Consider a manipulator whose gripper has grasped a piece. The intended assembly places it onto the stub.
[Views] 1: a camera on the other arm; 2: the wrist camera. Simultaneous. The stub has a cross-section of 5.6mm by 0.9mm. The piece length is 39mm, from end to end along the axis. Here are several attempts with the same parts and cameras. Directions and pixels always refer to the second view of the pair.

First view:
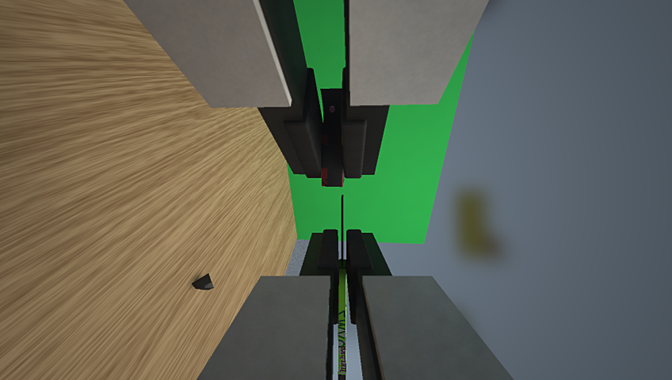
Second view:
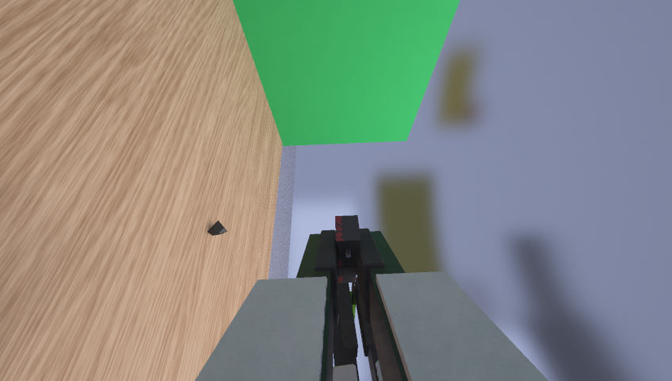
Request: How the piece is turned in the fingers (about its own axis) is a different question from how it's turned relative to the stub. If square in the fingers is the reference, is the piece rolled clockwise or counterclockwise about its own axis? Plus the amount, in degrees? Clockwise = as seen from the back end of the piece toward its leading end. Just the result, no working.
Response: 0 degrees

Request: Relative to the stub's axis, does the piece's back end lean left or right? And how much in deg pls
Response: 1 degree right

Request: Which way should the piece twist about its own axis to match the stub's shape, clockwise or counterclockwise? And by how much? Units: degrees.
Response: 0 degrees

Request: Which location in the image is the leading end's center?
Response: [346, 270]

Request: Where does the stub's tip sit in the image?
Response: [353, 274]

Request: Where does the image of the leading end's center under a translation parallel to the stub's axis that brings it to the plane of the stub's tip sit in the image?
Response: [346, 274]

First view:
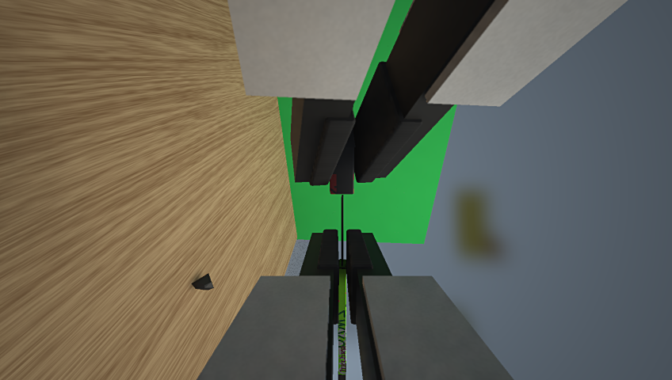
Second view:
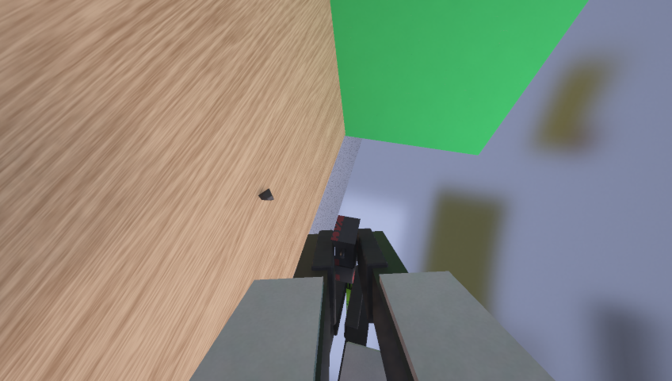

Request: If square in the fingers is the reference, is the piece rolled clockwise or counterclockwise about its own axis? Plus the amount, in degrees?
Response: 16 degrees clockwise

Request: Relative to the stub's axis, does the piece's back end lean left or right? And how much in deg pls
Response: 0 degrees

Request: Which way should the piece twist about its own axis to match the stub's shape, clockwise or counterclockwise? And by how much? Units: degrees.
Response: 4 degrees clockwise

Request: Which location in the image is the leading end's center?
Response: [346, 269]

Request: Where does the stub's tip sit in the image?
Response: [351, 259]

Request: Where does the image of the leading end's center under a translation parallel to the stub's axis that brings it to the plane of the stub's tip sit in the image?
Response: [346, 273]

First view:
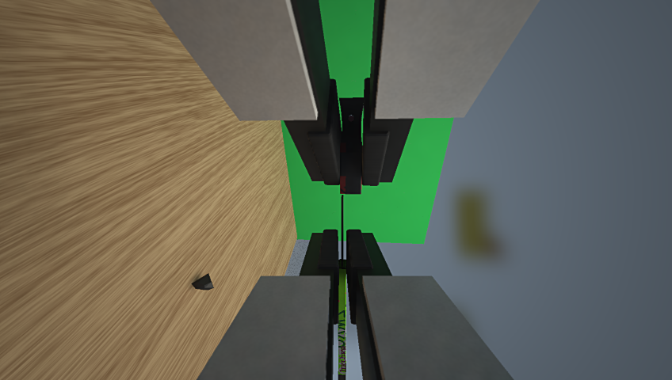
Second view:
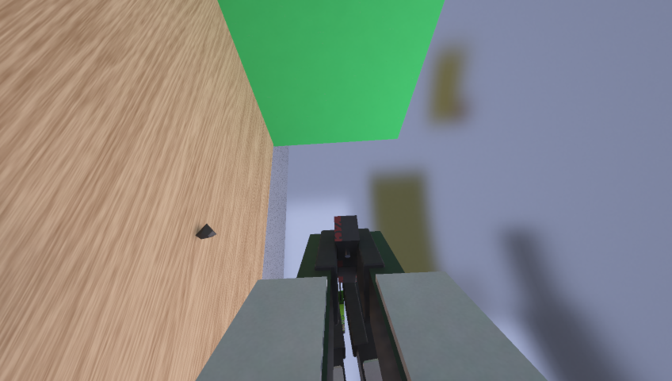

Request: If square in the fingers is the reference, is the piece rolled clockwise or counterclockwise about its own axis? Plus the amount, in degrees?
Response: 0 degrees

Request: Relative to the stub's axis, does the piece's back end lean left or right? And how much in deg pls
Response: 0 degrees

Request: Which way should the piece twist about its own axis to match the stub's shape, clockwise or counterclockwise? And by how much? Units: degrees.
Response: 2 degrees counterclockwise

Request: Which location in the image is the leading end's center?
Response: [346, 270]

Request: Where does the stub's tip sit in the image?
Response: [339, 273]

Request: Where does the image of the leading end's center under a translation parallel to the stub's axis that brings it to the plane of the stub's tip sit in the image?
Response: [346, 272]

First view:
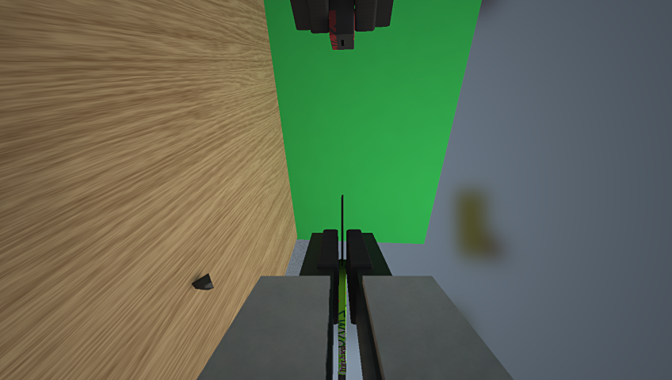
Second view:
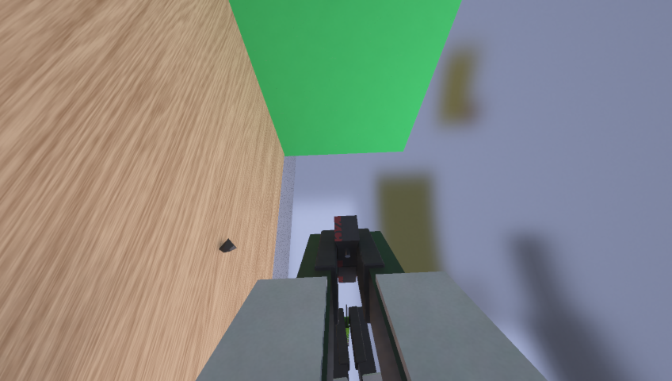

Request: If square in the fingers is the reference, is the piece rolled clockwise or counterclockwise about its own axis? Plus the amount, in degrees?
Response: 0 degrees

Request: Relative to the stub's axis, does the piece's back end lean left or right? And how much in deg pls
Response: 0 degrees

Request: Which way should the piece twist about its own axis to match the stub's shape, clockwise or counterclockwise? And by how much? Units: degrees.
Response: 0 degrees

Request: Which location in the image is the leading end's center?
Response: [346, 270]

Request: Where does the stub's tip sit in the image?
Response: [346, 308]

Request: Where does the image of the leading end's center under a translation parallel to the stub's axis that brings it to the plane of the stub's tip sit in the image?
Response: [346, 308]

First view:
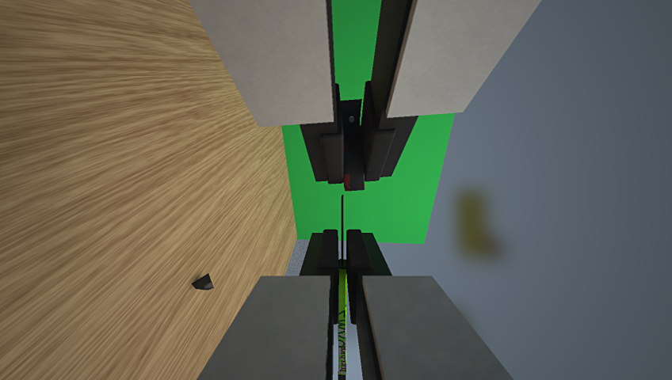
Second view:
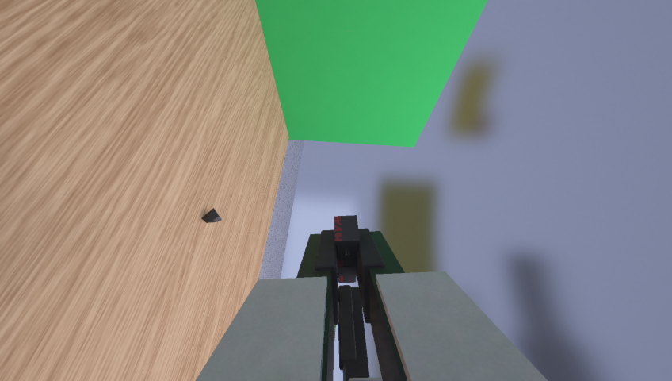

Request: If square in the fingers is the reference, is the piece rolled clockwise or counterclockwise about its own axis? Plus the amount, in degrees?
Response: 0 degrees

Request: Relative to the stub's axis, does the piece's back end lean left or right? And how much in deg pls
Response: 4 degrees left

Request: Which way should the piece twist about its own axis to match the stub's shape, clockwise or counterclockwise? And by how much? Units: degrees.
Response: 5 degrees clockwise

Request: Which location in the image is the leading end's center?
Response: [346, 270]

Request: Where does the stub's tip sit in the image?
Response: [336, 283]

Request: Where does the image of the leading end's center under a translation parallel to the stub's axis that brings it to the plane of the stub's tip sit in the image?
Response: [346, 272]

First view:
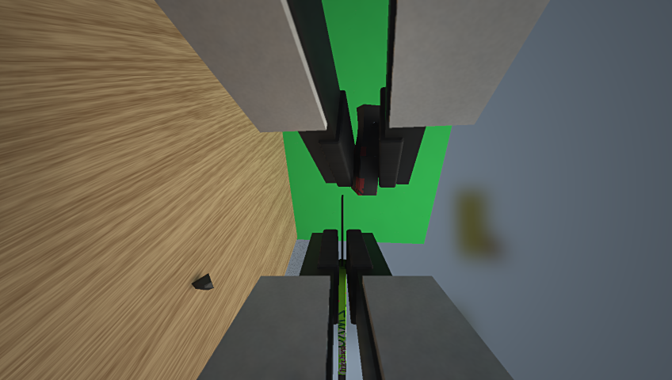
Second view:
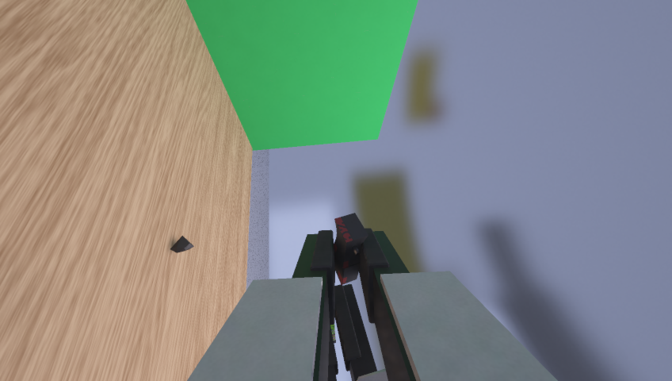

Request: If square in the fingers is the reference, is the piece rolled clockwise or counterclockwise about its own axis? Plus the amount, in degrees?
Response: 20 degrees counterclockwise

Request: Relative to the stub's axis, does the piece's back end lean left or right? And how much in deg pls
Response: 4 degrees right

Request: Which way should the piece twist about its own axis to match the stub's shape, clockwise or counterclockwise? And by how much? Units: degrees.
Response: 13 degrees clockwise

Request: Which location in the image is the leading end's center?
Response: [344, 270]

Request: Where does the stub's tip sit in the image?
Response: [327, 285]

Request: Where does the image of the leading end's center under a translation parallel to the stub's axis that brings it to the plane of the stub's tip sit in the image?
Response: [344, 270]
